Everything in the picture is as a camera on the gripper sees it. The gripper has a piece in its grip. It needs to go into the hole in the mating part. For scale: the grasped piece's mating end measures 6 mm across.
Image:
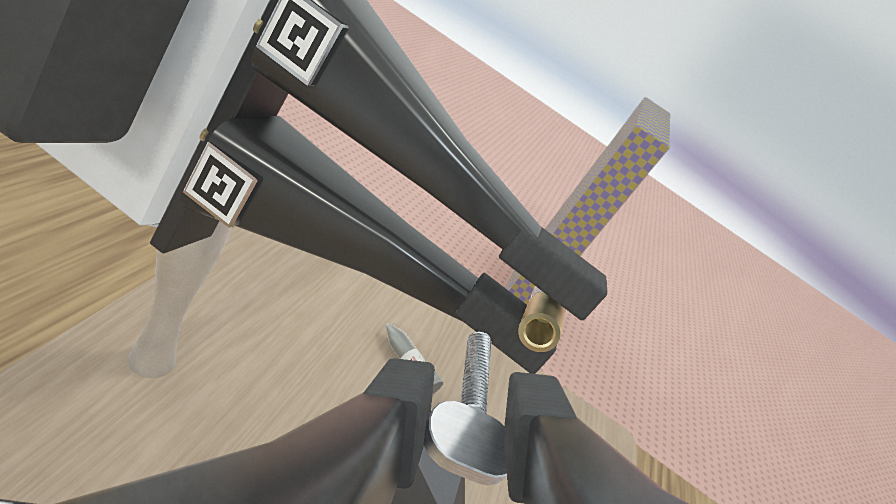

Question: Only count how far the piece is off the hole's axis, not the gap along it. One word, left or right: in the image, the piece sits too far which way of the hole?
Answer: left
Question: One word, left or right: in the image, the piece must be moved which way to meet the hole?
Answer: right
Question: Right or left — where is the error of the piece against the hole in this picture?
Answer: Left
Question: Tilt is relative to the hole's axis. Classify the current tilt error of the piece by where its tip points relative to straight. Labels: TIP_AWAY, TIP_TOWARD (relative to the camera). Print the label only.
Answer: TIP_TOWARD
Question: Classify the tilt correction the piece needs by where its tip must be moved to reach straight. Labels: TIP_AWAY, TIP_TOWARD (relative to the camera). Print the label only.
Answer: TIP_AWAY
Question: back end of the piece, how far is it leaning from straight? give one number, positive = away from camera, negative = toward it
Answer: +17°
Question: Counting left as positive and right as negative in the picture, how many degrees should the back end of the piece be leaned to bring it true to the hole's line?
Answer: 14°
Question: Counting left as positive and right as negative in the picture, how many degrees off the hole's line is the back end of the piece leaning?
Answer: -14°
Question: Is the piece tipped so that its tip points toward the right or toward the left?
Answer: Its tip points toward the left.
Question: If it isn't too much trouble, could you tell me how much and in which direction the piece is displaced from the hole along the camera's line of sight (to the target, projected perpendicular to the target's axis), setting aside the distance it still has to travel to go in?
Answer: 5.8 mm away from the camera
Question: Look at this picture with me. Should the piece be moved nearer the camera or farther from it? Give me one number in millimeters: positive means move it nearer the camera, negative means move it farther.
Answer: +5.8 mm
